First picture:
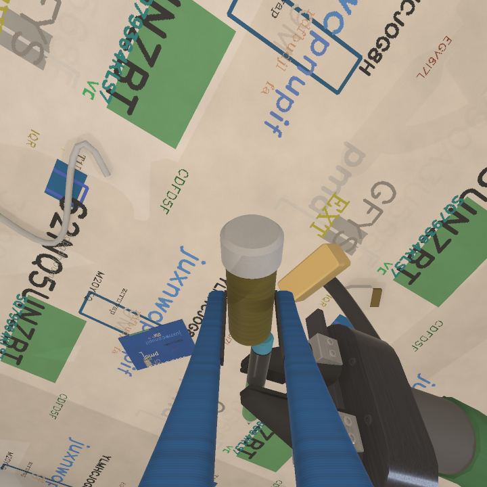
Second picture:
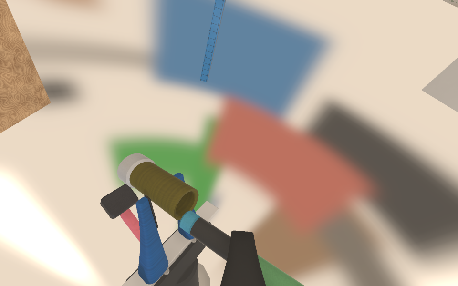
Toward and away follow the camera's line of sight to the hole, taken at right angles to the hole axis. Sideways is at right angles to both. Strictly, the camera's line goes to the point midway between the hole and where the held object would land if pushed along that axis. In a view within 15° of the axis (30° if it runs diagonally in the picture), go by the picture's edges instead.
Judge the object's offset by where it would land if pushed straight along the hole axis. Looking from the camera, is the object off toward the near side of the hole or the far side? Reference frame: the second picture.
Near side
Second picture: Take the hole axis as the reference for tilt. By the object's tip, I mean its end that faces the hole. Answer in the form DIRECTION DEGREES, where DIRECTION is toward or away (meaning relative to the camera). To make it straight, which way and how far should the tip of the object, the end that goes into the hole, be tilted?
away 8
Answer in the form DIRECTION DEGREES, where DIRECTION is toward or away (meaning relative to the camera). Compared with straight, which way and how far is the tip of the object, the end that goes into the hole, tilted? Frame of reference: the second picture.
toward 8
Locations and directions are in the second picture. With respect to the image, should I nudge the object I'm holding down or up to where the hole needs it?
up
